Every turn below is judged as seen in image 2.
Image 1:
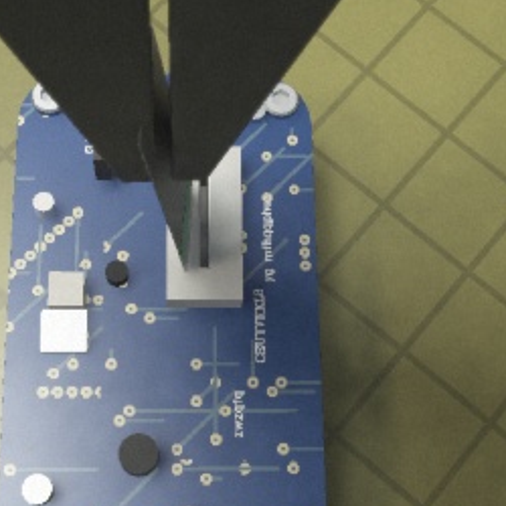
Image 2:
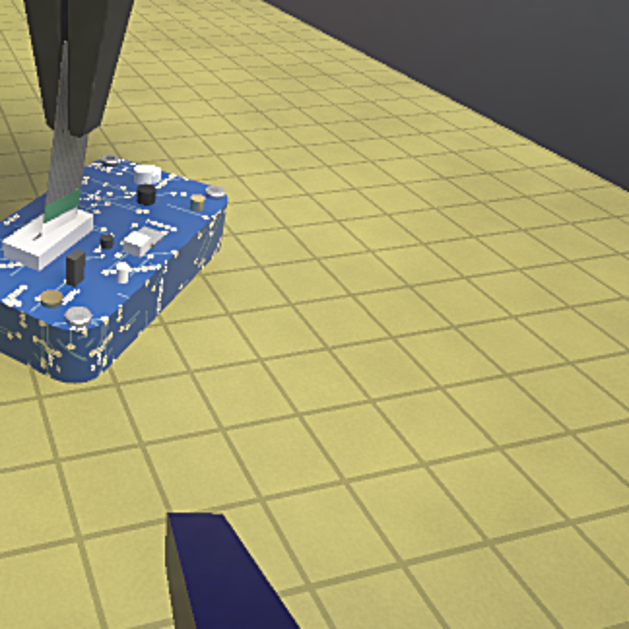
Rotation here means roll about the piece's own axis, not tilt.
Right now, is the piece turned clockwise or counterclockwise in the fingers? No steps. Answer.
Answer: Clockwise
